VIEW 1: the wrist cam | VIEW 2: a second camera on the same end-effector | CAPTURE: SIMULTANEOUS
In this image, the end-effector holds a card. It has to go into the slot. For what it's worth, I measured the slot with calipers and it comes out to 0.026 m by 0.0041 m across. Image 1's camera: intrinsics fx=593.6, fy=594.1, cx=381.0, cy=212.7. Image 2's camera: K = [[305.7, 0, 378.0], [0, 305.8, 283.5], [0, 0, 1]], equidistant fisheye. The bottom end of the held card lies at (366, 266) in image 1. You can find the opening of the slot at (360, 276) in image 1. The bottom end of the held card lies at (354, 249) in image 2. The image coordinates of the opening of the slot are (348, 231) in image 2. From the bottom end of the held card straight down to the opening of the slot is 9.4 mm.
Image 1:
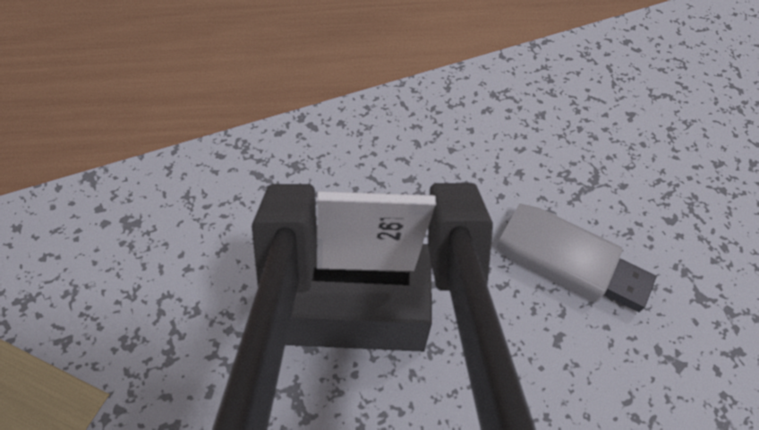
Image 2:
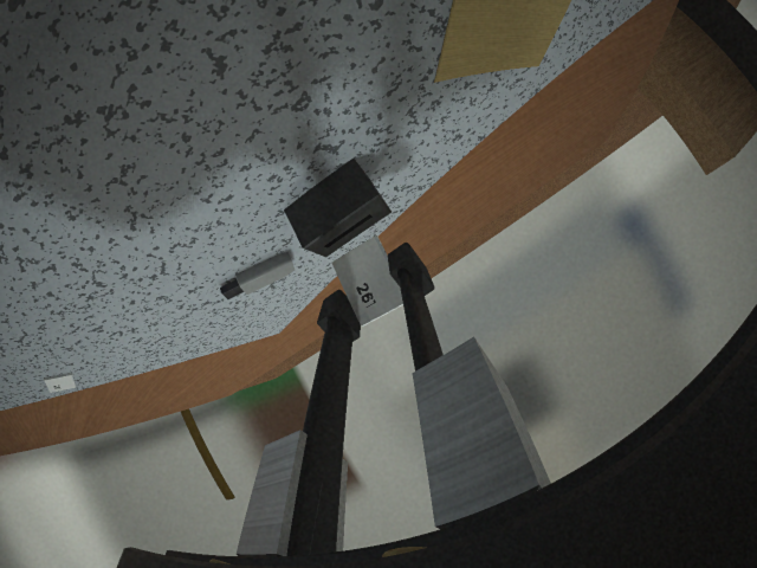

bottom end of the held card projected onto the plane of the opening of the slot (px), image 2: (344, 232)
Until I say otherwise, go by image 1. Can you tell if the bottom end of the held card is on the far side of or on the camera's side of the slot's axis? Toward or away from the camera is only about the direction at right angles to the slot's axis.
camera's side
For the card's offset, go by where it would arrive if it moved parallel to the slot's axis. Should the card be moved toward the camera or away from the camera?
away from the camera
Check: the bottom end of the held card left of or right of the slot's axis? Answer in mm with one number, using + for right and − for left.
1.3
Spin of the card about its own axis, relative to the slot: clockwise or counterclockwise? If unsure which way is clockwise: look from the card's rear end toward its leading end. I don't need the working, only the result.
counterclockwise
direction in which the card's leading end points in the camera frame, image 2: [-0.43, -0.88, 0.21]
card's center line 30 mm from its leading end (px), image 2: (383, 309)
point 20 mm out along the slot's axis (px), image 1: (360, 240)
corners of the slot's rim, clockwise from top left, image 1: (312, 267), (410, 271), (409, 285), (311, 281)
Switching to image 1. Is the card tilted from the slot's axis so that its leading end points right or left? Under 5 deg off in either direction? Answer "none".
none
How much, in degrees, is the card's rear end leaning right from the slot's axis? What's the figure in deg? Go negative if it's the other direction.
4
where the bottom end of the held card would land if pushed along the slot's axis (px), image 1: (365, 281)
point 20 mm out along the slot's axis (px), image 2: (369, 267)
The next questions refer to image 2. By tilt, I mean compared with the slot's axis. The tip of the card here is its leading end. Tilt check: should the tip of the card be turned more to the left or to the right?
left
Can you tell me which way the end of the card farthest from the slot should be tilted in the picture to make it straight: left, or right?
Right
